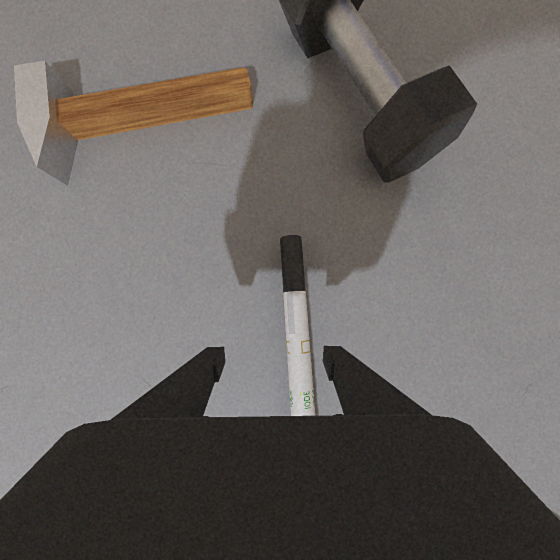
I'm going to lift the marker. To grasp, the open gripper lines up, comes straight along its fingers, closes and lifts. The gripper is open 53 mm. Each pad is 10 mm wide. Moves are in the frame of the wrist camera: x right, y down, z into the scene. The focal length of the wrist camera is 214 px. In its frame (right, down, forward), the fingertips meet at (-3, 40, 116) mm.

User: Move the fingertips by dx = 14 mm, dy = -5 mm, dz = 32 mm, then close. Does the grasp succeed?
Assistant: Yes

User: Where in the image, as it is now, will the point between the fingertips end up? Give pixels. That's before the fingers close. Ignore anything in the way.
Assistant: (295, 330)

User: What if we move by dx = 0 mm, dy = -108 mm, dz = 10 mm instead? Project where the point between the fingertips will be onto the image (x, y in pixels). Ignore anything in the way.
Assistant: (274, 164)

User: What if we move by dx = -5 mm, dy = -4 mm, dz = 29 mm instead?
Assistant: (268, 332)

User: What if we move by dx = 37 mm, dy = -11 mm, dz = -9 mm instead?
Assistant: (347, 339)

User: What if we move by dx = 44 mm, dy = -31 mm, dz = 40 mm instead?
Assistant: (336, 292)
